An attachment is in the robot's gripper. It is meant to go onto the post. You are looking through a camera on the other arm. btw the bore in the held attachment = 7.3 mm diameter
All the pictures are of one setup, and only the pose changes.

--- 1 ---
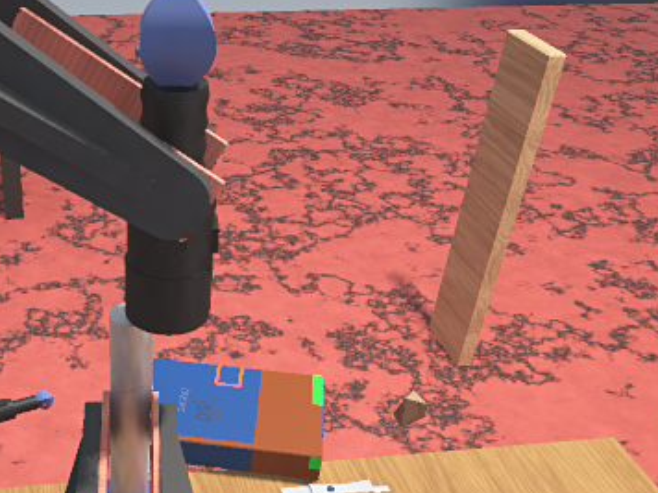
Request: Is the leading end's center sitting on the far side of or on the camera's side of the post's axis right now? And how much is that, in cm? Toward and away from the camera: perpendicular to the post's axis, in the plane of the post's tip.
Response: 0.0 cm
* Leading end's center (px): [167, 313]
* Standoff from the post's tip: 0.1 cm

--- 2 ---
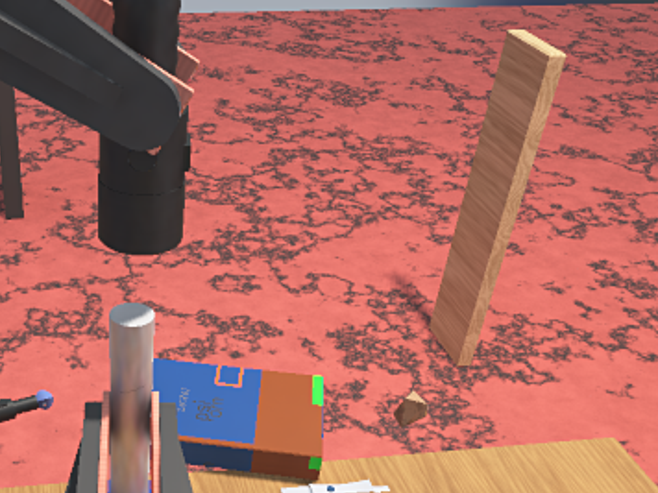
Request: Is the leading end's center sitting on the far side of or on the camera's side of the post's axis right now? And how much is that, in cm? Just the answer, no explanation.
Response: 0.7 cm to the far side
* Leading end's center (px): [140, 237]
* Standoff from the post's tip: 0.9 cm

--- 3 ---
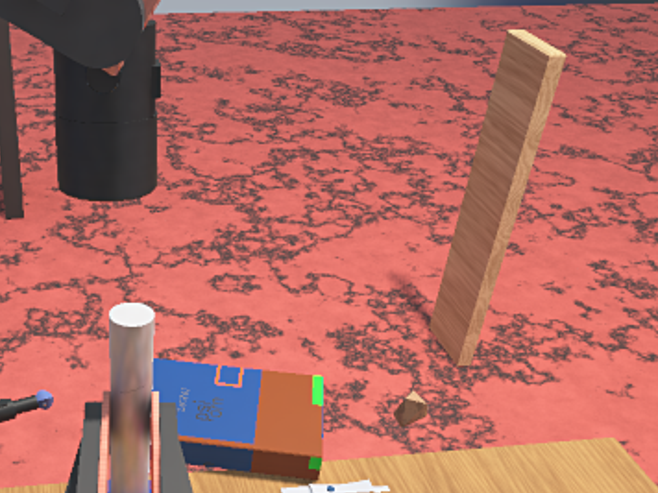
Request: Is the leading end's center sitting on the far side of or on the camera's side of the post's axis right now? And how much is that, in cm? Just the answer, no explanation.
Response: 0.6 cm to the camera's side
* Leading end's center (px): [107, 187]
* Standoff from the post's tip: 2.2 cm

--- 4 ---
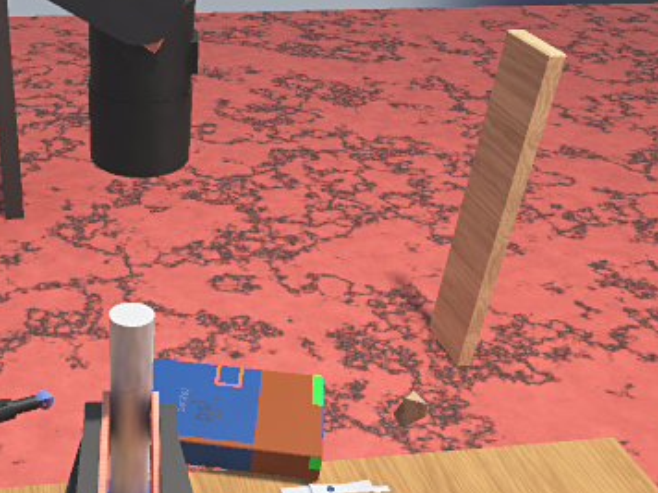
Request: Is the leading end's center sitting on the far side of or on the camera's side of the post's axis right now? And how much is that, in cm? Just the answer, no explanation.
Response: 0.4 cm to the camera's side
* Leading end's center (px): [139, 157]
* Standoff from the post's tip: 2.6 cm

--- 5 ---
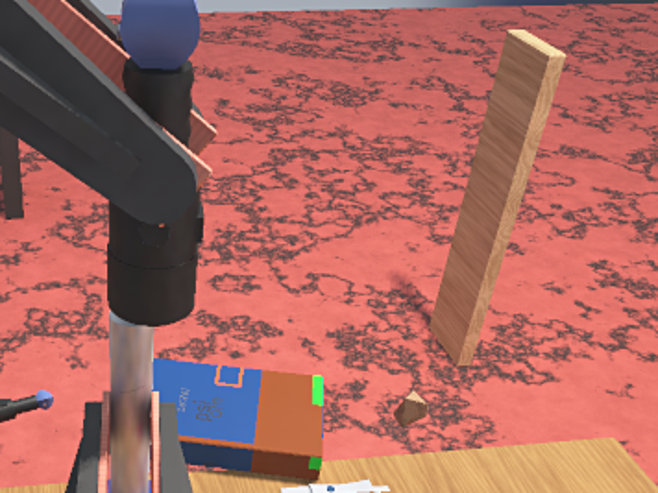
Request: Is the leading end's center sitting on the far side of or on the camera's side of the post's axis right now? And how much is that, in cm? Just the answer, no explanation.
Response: 0.2 cm to the camera's side
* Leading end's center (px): [151, 303]
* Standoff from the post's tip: 0.3 cm

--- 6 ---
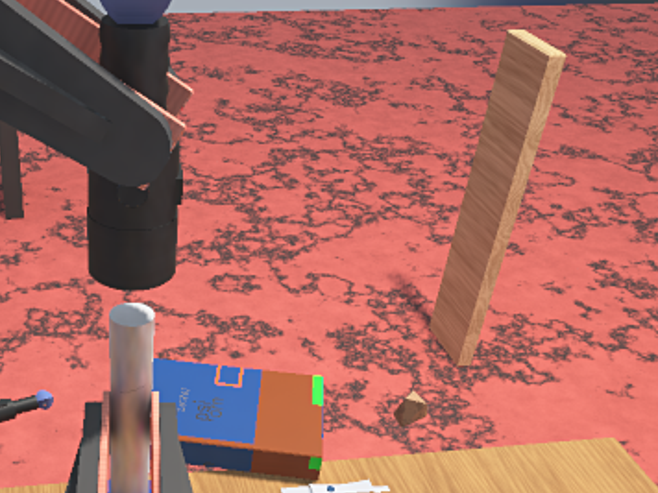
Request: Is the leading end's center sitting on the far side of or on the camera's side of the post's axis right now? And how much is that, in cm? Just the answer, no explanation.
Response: 0.0 cm
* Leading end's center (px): [131, 269]
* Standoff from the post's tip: 0.7 cm

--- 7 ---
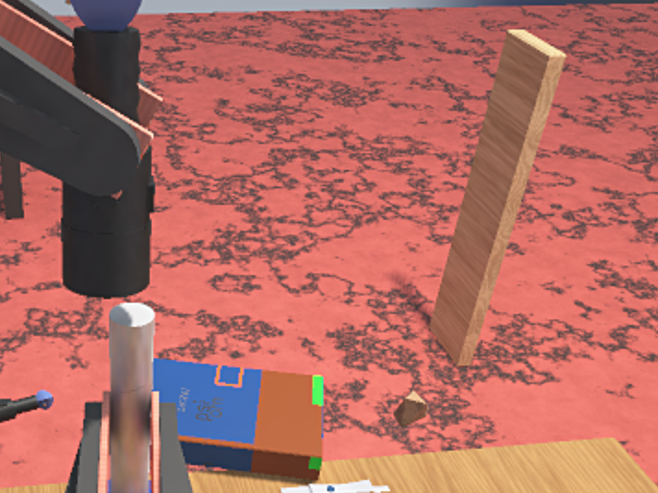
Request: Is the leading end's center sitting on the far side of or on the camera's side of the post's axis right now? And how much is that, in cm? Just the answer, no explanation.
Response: 0.0 cm
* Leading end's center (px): [106, 282]
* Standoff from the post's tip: 0.6 cm
